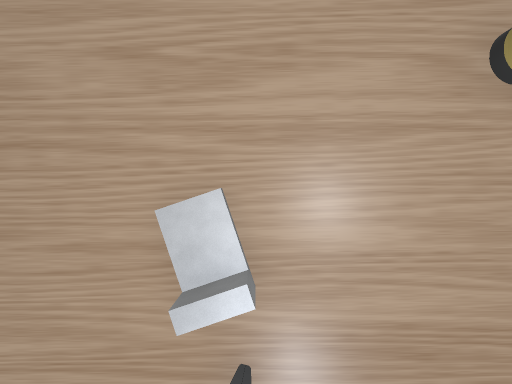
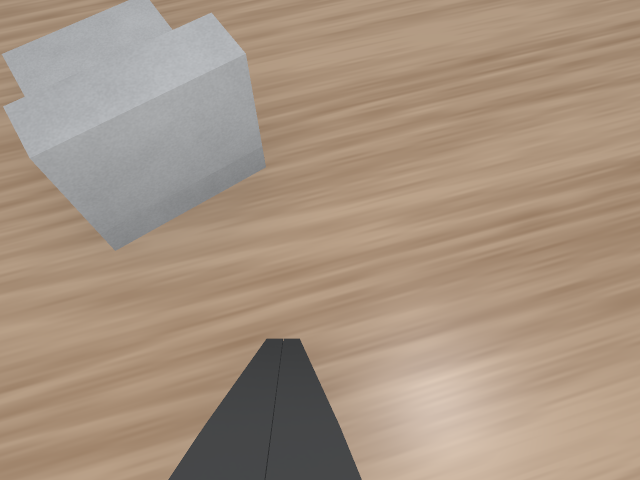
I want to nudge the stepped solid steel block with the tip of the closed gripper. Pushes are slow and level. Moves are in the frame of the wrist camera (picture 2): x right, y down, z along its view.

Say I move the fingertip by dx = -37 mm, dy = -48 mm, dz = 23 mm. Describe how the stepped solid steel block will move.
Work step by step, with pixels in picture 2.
The push goes from [283, 345] to [175, 180].
In picture 2, it goes mostly up.
The center of mass is at [138, 116]. Projected to the push's height, it's at [148, 136].
The push's line passes through the center of mass.
Pushing up, through the center of mass, slides it with almost no turn.
Answer: It slides along with almost no turn.

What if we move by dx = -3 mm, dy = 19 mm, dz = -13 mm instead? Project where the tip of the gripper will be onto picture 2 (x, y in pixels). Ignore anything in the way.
[269, 433]
